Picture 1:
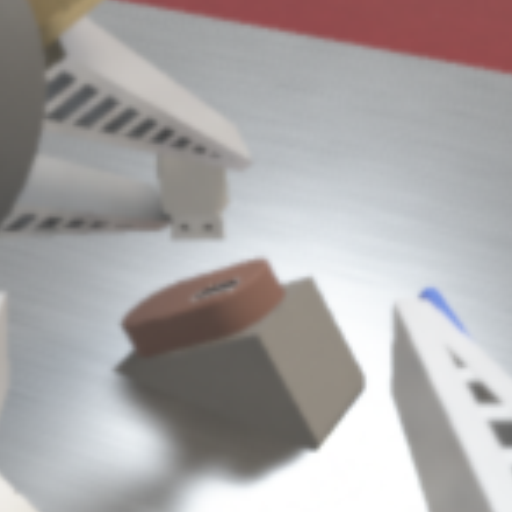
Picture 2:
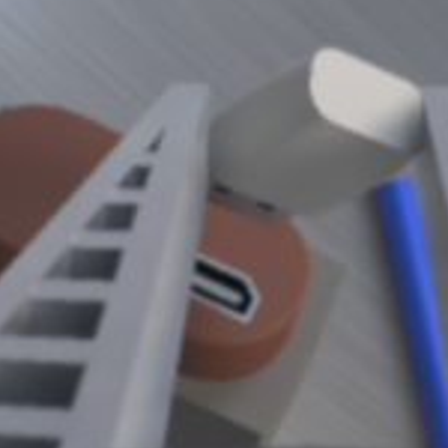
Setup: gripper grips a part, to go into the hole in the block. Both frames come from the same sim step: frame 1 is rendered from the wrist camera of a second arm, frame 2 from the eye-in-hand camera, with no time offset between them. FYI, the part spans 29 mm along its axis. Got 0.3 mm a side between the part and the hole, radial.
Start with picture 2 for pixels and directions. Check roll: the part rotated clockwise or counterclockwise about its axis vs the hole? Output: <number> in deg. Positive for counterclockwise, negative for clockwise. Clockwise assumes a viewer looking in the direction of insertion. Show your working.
Across its tip, its midline runs from (176, 173) to (274, 211)
Matched to the hole, that would run from (183, 155) to (269, 229)
So it's rolled about 22° counterclockwise
Answer: +22
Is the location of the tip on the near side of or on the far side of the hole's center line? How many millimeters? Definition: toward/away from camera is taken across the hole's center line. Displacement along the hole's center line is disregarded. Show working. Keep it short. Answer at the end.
Picture 2: tip at (226, 193), hole at (200, 277)
Picture 1: tip at (199, 237), hole at (217, 288)
Let g be the gap along the axis, d the offset away from picture 2's camera, and s the offset to the right in picture 2
s ≈ 0.8 mm
In picture 2 it looks 10.6 mm out along the axis: 0.54 g + 0.84 d = 10.6
In picture 1 it looks 14.0 mm out along the axis: 0.97 g + 0.22 d - 0.12 s = 14.0
Solving: g = 13.7 mm, d = 3.8 mm
Answer: Far side, 3.8 mm
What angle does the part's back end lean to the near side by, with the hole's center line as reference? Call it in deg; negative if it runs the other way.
+7
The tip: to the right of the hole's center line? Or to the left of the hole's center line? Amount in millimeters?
Right, 0.8 mm
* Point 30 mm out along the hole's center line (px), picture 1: (161, 189)
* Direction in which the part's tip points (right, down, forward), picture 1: [0.10, 0.90, 0.43]
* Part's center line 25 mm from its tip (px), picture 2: (351, 114)
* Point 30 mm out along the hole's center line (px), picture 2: (234, 132)
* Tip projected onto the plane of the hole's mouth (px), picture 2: (212, 254)
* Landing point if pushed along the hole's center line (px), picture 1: (224, 281)
